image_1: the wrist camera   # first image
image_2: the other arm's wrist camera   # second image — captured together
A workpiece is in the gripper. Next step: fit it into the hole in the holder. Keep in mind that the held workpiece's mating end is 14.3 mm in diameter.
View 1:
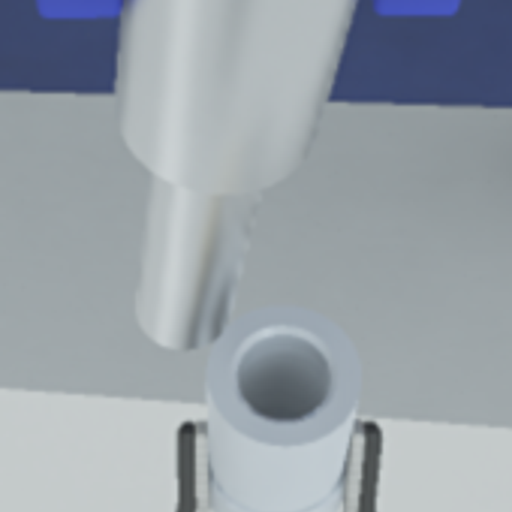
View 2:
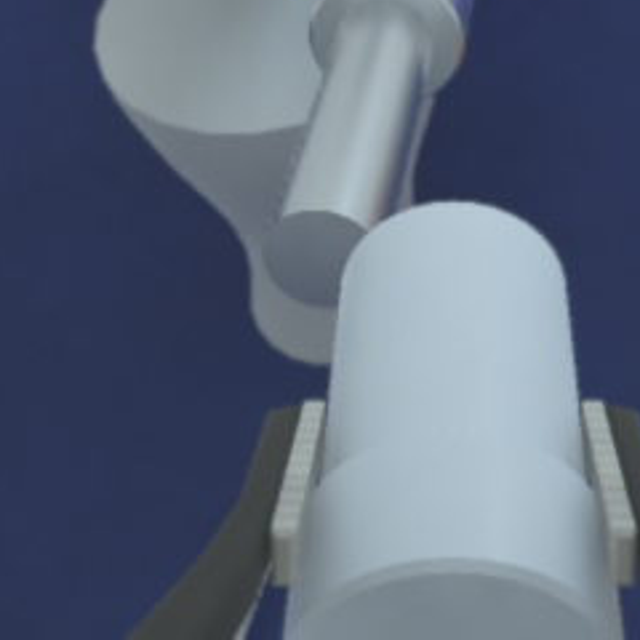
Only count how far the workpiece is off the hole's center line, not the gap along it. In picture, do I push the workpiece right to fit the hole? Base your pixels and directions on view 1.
Yes

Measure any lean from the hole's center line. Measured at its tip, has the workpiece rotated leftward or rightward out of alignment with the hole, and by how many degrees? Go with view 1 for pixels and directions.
Leftward, 6°

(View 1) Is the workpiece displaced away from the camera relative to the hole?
Yes

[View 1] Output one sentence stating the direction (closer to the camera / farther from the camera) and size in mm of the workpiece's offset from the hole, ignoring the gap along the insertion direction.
The workpiece is 5 mm farther from the camera.
